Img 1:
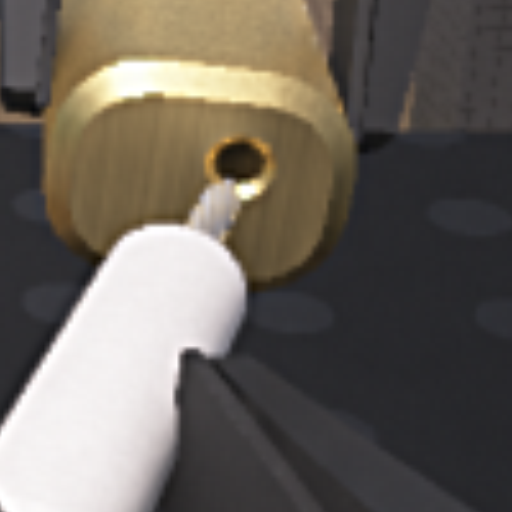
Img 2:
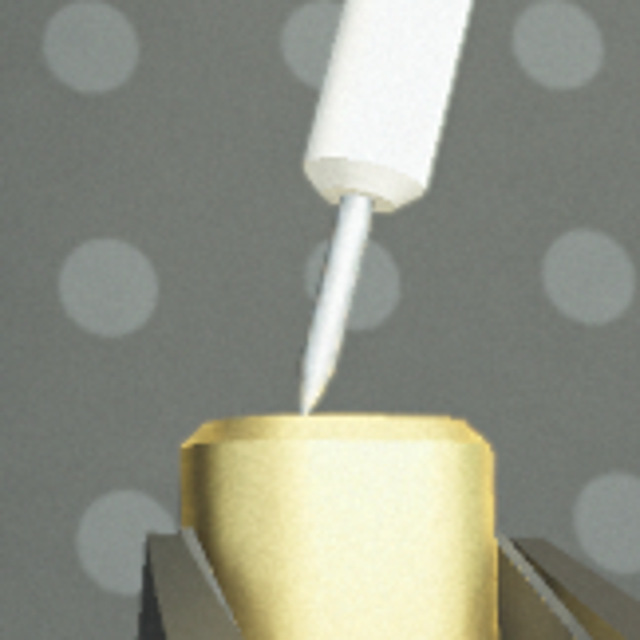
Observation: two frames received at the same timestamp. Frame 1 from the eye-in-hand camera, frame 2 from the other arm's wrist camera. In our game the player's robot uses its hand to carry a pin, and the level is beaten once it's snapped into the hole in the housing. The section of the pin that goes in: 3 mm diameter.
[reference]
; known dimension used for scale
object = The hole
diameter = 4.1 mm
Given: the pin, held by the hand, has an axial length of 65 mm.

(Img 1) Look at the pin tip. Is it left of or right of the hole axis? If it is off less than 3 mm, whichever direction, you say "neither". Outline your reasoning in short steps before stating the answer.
Leading end at (233, 180), hole at (240, 166)
Gap along the axis ≈ 0.5 mm
Pushed straight in, it lands at (232, 178)
Its miss has a component of 9.7 px left
Scale that way ≈ 12.61 px/mm
Offset = 9.7 / 12.61 = 0.8 mm
So: neither

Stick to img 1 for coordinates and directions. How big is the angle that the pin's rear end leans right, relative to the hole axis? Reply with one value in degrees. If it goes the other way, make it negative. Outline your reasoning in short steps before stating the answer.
Leading end at (233, 180)
50 mm back along its center line: (76, 469)
If it were straight, that would be at (303, 507)
The difference has a component of 215.2 px left
At about 16.51 px/mm, that's 215.2 / 16.51 = 13.0 mm
Its rear end leans asin(13.0 / 50) = 15° that way, so its leading end points right
So: -15
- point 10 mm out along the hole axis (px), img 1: (251, 216)
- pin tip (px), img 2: (303, 416)
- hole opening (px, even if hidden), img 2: (302, 421)
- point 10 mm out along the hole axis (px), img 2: (299, 305)
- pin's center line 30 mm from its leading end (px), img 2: (383, 94)
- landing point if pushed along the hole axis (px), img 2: (303, 422)
